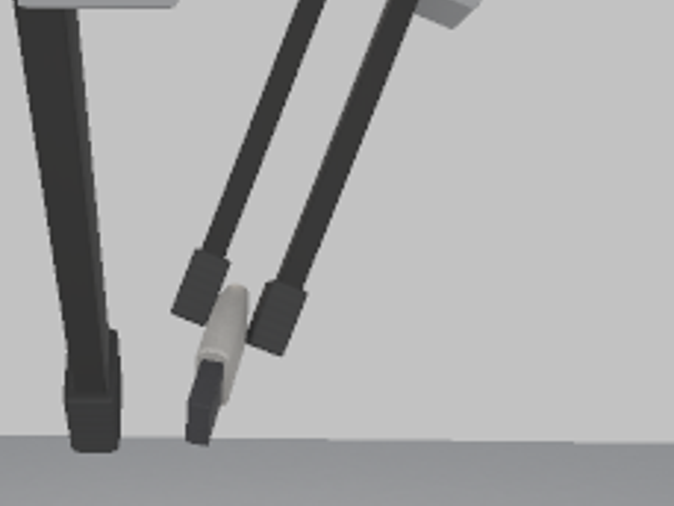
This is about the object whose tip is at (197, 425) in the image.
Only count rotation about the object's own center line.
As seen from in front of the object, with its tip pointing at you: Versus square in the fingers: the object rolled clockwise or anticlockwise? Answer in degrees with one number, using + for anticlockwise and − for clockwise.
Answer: 15

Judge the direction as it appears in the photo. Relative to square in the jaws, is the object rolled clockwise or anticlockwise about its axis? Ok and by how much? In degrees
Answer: anticlockwise, 15°

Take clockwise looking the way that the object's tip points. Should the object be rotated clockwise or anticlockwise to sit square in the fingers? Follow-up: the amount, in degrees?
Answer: anticlockwise, 15°
